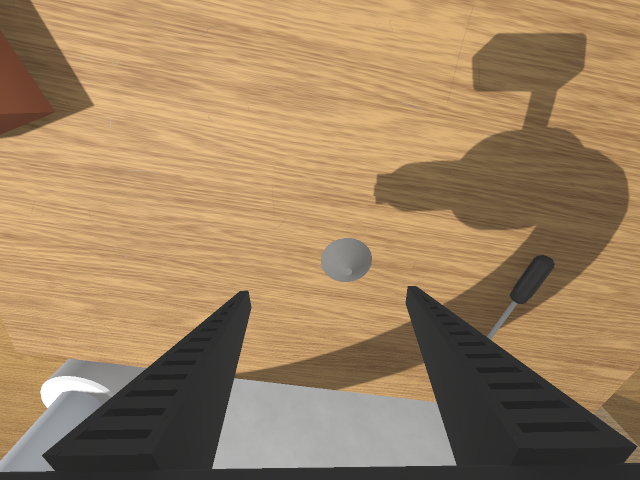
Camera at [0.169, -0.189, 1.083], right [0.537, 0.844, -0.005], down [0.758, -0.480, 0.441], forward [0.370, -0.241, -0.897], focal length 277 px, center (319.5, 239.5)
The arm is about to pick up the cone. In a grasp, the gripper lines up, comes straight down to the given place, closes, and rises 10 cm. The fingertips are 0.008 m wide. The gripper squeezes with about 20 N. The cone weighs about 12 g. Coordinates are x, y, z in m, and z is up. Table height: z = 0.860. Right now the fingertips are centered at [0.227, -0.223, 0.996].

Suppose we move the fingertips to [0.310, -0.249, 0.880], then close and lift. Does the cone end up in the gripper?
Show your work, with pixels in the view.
Open fingertips: [315, 293] and [383, 291]
Their height above the table: 0.020 m
Way in: clear.
Between the pads: nothing. They close 0.013 m short of it.
Answer: No.
